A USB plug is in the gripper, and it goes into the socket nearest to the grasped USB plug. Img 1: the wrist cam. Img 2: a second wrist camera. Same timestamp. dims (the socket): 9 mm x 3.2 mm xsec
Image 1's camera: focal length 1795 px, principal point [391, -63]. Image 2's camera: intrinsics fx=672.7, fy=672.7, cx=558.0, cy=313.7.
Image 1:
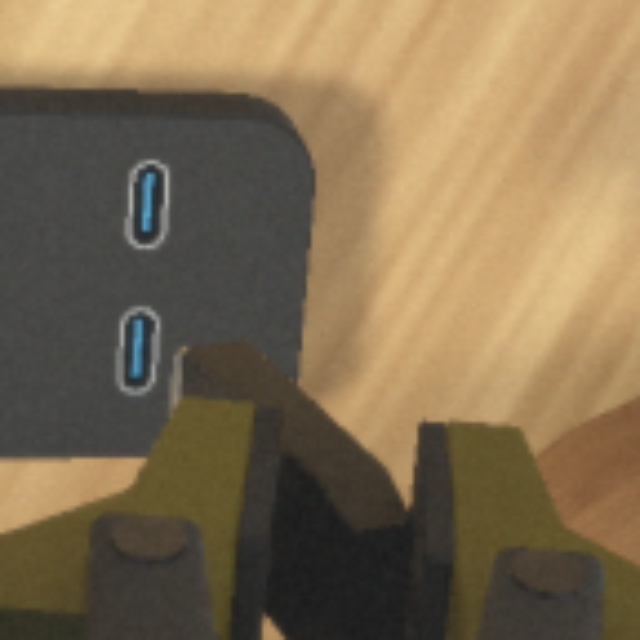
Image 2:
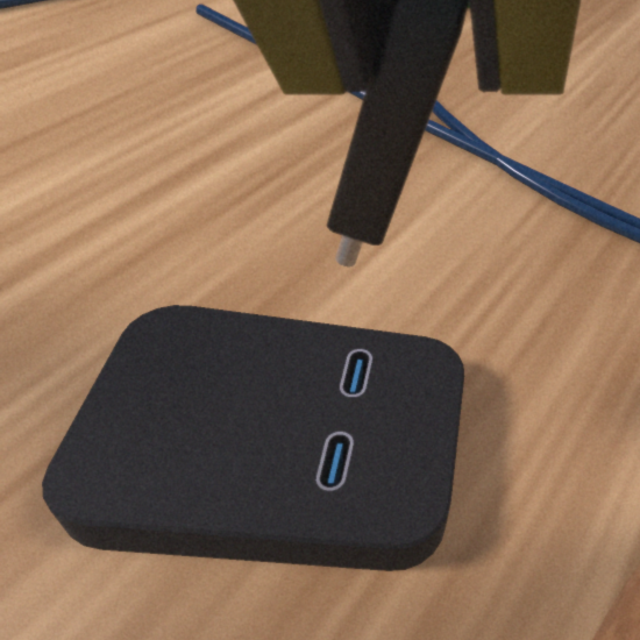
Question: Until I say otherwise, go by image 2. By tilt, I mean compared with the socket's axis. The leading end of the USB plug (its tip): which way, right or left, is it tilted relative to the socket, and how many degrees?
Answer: Left, 13.7°
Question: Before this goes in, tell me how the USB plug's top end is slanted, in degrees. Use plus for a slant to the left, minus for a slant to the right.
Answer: -13.7°
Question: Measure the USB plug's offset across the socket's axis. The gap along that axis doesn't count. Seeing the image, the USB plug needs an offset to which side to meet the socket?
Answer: The right
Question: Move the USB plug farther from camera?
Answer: Yes
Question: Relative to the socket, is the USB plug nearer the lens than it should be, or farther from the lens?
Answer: Nearer
